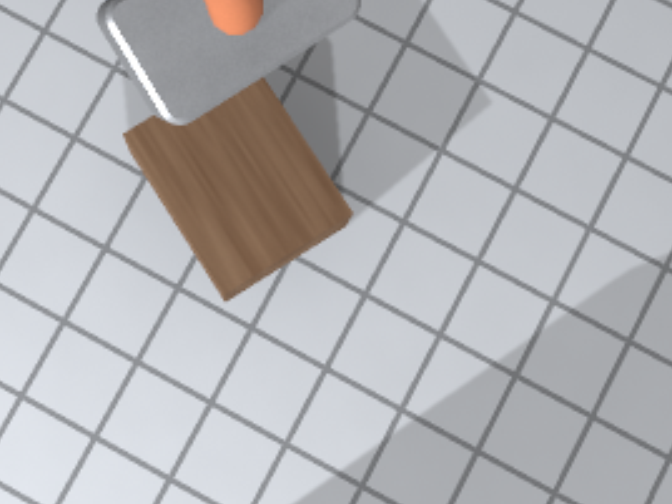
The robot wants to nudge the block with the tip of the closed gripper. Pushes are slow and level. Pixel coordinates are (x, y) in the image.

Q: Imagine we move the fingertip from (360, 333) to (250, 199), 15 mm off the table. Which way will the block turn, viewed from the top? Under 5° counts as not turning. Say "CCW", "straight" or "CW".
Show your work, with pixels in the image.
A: In the image, it goes mostly up.
The center of mass is at (237, 181).
The push's line passes through the center of mass.
Pushing up, through the center of mass, slides it with almost no turn.
Answer: straight
